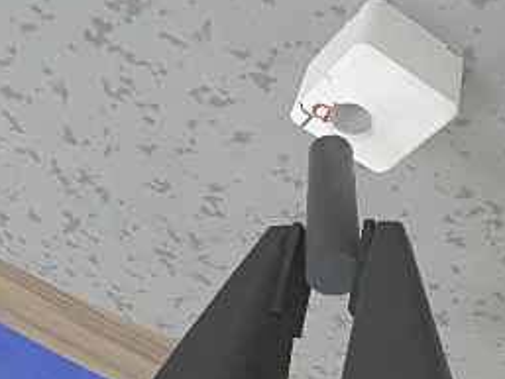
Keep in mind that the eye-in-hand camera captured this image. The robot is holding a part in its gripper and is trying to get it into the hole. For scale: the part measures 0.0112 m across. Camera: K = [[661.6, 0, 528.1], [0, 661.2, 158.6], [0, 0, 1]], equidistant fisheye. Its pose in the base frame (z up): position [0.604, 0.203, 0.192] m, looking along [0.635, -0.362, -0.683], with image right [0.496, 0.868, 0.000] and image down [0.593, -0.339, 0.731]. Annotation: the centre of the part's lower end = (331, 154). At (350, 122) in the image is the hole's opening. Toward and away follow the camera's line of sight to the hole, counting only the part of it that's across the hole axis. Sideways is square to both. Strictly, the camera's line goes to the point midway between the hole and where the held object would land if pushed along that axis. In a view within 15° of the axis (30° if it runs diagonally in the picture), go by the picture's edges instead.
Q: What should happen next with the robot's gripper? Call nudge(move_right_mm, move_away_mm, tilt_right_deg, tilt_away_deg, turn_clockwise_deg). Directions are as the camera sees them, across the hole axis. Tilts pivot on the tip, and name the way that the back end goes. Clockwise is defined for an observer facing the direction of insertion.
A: nudge(2.5, -0.4, -8, 19, 0)

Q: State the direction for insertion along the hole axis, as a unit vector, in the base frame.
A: [0.00, 0.00, -1.00]

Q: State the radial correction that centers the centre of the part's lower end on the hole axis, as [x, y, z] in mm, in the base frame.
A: [1.8, 1.9, 0.0]

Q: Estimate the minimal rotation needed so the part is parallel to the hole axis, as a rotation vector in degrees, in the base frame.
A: [20, 5, 0]

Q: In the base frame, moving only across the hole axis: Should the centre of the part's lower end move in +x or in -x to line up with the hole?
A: +x

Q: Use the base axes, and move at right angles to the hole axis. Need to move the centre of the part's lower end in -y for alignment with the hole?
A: no

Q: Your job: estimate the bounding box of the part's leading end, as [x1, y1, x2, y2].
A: [308, 134, 353, 173]

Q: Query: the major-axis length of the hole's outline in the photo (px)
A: 44 px

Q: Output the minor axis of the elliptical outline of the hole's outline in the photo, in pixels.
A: 31 px

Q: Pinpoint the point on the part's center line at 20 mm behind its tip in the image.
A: (331, 200)

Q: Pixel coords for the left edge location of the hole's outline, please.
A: (328, 116)

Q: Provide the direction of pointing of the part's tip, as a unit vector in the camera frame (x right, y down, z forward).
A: [-0.26, -0.51, 0.82]

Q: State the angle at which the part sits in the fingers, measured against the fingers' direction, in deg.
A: 21°

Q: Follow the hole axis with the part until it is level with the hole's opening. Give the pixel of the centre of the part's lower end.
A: (340, 120)

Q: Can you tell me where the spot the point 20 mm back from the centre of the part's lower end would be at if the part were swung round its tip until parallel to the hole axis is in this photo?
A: (314, 218)
